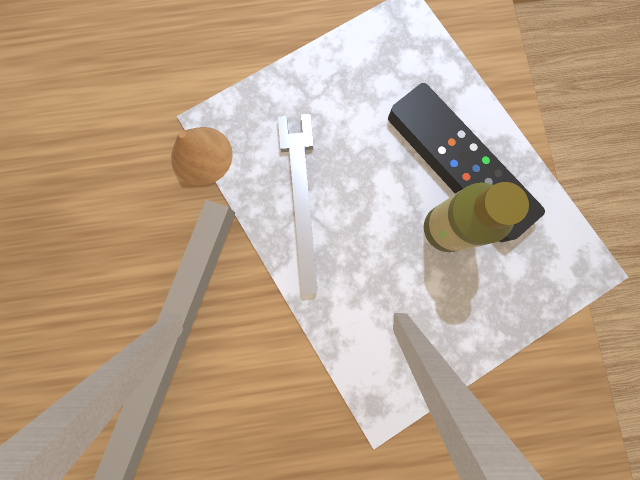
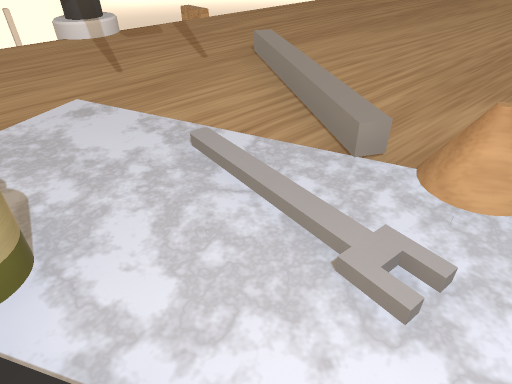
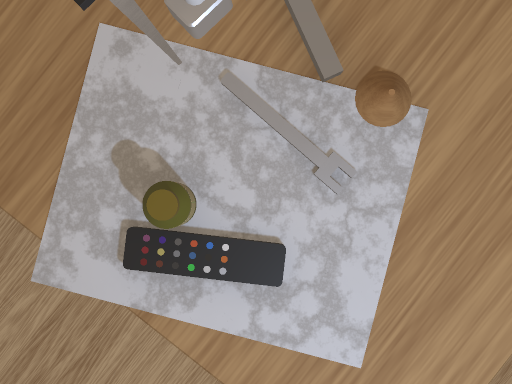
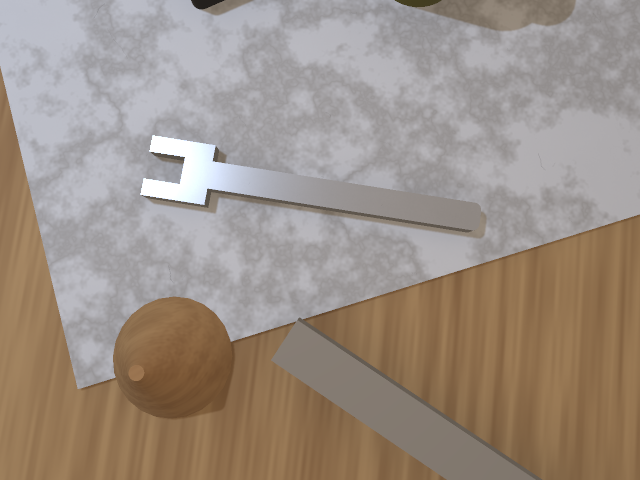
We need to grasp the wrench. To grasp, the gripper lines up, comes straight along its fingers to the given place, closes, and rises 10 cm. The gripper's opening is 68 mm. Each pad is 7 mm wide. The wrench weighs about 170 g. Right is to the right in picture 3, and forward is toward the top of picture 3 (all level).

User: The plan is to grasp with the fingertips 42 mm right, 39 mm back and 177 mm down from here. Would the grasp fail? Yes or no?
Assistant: No
